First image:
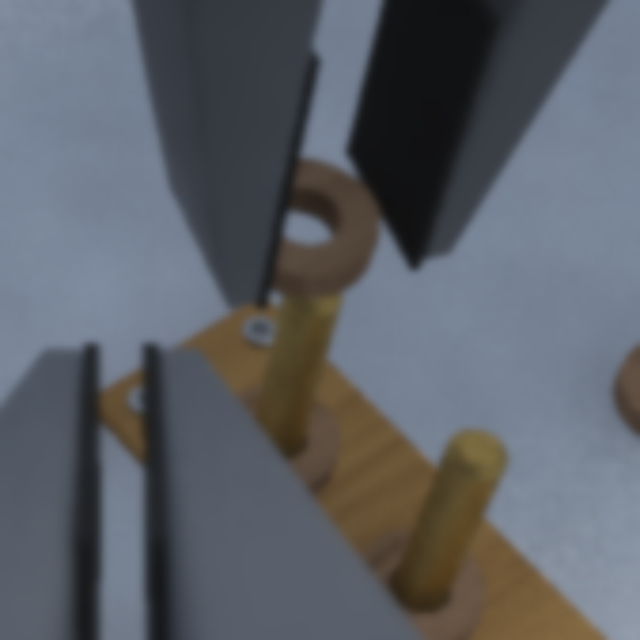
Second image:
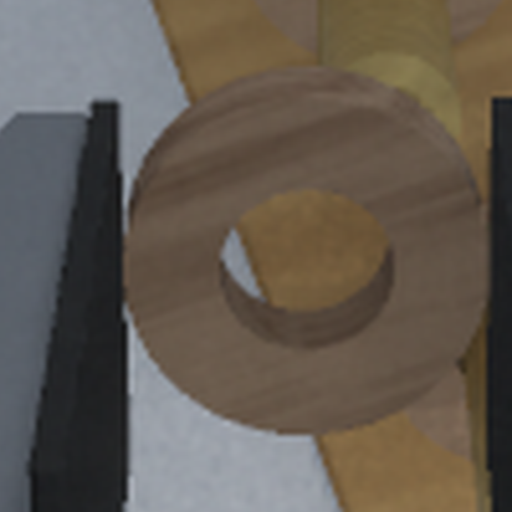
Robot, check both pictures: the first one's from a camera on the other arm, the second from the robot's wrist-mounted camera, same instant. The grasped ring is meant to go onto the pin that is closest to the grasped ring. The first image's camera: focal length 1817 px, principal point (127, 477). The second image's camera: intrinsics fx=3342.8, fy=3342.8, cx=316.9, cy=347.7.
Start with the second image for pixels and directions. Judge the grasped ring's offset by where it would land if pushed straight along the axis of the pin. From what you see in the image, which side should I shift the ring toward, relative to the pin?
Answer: The right

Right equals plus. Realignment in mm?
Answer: 4.1 mm

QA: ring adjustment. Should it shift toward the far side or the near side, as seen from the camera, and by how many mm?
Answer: Near side, 0.8 mm

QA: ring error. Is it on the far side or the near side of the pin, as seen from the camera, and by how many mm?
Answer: Far side, 0.8 mm

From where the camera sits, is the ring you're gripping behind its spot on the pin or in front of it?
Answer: Behind
